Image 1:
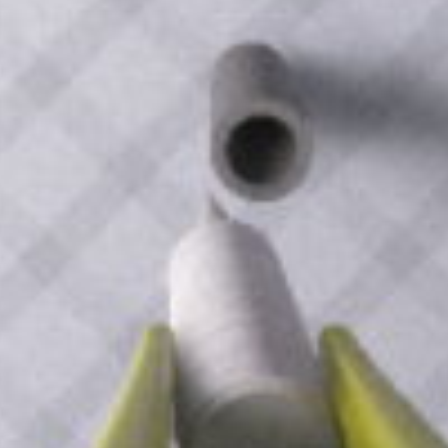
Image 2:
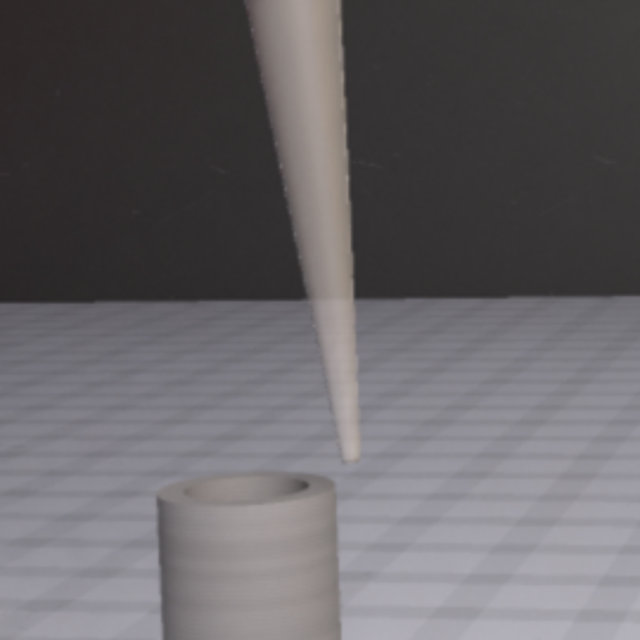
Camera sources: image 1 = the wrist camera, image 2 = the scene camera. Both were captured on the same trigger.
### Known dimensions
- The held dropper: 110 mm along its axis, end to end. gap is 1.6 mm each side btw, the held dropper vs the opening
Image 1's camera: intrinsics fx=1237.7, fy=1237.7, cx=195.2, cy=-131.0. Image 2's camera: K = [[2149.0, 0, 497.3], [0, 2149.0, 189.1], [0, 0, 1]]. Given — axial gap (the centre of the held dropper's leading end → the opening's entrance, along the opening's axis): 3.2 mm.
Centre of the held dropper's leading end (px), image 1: [208, 196]
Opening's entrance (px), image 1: [261, 150]
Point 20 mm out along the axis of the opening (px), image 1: [265, 181]
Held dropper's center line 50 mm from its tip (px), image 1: [225, 276]
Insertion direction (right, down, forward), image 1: [0.02, -0.02, 1.00]
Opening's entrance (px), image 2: [246, 488]
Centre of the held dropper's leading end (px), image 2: [351, 460]
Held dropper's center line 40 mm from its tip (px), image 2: [301, 67]
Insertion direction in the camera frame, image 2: [0.03, 1.00, 0.05]
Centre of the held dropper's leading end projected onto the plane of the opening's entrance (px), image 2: [352, 492]
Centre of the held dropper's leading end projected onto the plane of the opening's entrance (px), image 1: [208, 191]
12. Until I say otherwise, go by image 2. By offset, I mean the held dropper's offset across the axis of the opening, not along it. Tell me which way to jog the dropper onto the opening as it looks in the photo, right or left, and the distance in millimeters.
Left, 10.7 millimeters
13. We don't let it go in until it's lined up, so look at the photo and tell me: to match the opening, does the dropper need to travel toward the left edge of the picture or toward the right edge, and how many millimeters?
Toward the left edge, 10.7 mm
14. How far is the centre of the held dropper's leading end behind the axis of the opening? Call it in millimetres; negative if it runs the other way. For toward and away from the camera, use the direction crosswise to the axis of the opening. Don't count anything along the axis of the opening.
-5.0
